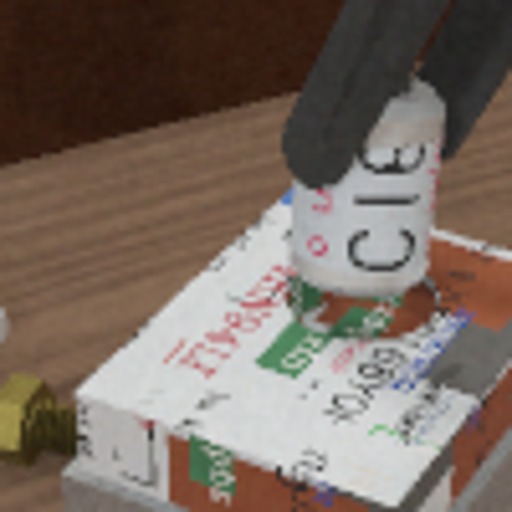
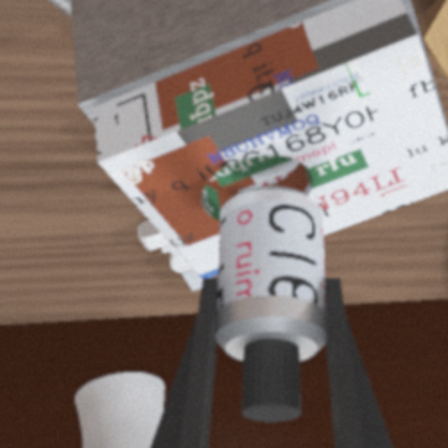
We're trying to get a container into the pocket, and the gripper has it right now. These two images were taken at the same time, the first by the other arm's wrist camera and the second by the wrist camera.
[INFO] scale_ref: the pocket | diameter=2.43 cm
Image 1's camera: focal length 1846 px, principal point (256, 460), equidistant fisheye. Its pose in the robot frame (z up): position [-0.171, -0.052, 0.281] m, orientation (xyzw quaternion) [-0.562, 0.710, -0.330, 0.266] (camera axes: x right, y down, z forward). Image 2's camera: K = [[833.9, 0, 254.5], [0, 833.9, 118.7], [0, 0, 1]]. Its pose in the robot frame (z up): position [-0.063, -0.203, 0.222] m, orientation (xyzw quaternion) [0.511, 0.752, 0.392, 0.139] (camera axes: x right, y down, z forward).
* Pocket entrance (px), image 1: (362, 295)
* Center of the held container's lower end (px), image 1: (355, 275)
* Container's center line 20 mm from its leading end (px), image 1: (368, 152)
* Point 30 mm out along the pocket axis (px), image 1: (367, 128)
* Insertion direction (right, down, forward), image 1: [0.01, 0.77, 0.64]
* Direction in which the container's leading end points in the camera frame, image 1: [-0.08, 0.88, 0.46]
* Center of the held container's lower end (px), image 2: (271, 207)
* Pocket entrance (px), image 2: (257, 191)
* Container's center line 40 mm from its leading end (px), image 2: (271, 399)
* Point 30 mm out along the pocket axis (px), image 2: (288, 316)
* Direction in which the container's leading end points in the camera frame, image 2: [0.01, -0.81, 0.58]
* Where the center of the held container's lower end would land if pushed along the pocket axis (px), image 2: (266, 189)
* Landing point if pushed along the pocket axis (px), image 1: (354, 301)
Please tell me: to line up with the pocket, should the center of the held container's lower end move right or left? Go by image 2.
Left
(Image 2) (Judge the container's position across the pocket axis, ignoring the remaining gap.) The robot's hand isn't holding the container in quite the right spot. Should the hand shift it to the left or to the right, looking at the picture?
It should shift it to the left.
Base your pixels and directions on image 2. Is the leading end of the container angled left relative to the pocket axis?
No
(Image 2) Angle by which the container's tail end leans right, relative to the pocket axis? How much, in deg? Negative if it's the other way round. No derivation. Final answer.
-12
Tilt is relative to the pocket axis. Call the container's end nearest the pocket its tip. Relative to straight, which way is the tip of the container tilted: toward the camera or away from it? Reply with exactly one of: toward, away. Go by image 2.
toward
